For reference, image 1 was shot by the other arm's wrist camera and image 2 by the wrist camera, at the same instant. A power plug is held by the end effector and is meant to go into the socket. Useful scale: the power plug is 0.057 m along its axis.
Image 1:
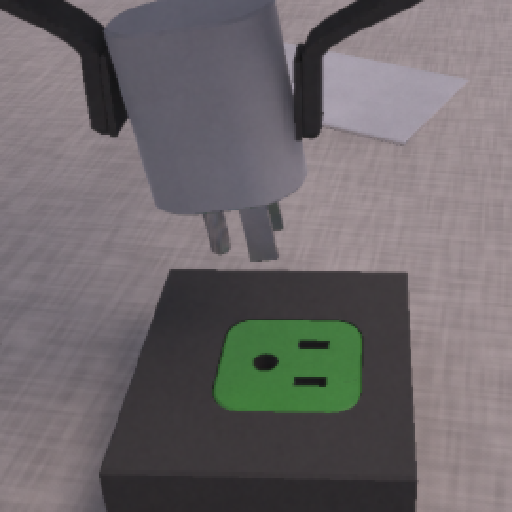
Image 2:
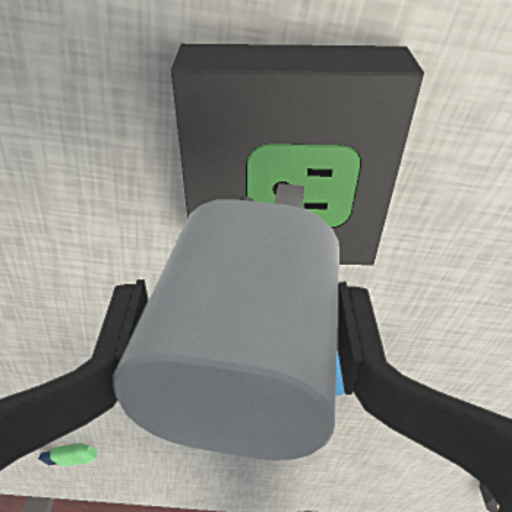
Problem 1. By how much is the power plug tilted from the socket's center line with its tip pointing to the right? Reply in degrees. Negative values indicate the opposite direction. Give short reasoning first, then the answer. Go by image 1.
Tip at [246, 247]
50 mm back along its center line: [197, 44]
If it were straight, that would be at [230, 46]
The difference has a component of 33.1 px to the left
At about 4.91 px/mm, that's 33.1 / 4.91 = 6.7 mm
Its rear end leans asin(6.7 / 50) = 8° that way, so its tip points to the right
Answer: 8
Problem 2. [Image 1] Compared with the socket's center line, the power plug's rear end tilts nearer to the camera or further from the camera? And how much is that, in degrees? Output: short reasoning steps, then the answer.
If it were straight, the power plug would be seen about 55° from end-on
It's seen about 60° from end-on
Its rear end leans 60 - 55 = 5° further from the camera, so its tip points nearer to the camera
Answer: further, 5 degrees
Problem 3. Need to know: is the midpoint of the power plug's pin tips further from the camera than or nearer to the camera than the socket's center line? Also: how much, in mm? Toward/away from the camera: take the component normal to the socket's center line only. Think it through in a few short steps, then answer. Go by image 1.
Image 1: tip at [246, 247], socket at [290, 362]
Image 2: tip at [269, 205], socket at [301, 189]
Let g be the gap along the axis, d the offset away from image 1's camera, and s the offset to the right in image 1
s ≈ -8.3 mm
In image 1 it looks 27.0 mm out along the axis: 0.74 g + 0.67 d + 0.02 s = 27.0
In image 2 it looks 3.2 mm out along the axis: 0.59 g - 0.81 d + 0.01 s = 3.2
Solving: g = 24.3 mm, d = 13.7 mm
Answer: further, 13.7 mm
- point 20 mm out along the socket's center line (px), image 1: [286, 295]
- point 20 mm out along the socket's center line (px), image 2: [305, 232]
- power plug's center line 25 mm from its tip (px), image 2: [253, 273]
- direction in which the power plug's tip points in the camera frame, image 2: [0.17, -0.62, 0.77]
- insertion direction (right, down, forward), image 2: [0.03, -0.66, 0.75]
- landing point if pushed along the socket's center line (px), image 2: [269, 154]
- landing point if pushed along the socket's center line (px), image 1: [253, 327]
